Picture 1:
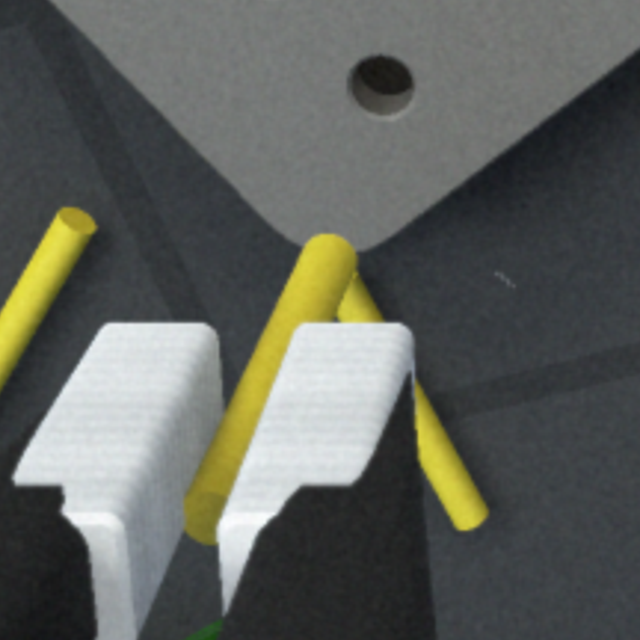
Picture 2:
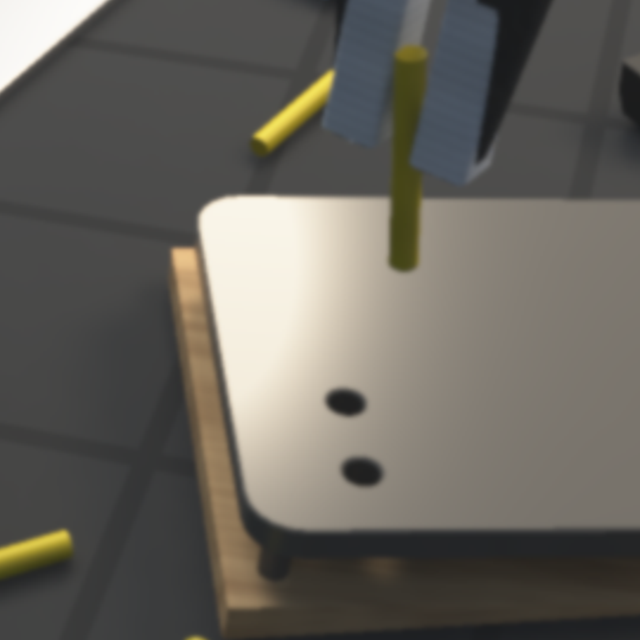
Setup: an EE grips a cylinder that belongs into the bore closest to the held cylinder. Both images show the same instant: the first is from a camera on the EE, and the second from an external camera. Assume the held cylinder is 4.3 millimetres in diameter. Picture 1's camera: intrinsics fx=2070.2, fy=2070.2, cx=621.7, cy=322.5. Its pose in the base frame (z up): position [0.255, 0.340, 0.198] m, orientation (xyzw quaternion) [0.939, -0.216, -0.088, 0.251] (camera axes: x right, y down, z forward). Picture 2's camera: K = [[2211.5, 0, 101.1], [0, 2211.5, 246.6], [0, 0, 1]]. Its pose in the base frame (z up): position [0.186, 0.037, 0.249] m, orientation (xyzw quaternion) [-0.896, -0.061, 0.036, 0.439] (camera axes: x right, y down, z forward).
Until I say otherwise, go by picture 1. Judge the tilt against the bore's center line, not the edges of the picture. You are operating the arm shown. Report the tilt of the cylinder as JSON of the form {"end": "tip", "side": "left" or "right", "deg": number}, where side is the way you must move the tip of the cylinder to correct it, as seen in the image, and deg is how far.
{"end": "tip", "side": "left", "deg": 5}
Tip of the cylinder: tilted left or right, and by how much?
Right by 5°
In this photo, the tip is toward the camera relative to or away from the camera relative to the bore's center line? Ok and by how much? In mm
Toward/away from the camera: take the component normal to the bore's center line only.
1 mm toward
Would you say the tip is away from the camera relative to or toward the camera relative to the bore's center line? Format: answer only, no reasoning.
toward
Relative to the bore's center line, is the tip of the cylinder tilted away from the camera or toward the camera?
toward
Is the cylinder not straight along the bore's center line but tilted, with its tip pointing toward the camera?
yes
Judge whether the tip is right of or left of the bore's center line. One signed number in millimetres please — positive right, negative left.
0
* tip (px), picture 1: [330, 258]
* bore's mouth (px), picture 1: [382, 88]
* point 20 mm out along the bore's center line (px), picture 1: [358, 173]
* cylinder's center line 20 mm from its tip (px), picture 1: [266, 396]
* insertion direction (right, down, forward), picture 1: [0.00, -0.47, 0.88]
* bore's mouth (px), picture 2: [362, 471]
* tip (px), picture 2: [403, 263]
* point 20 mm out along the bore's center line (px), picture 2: [380, 370]
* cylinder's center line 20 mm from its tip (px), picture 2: [407, 144]
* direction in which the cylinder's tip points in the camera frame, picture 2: [0.05, 0.80, 0.59]
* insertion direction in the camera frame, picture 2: [-0.06, 0.79, 0.61]
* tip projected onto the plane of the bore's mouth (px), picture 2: [366, 467]
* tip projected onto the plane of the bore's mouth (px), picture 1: [381, 76]
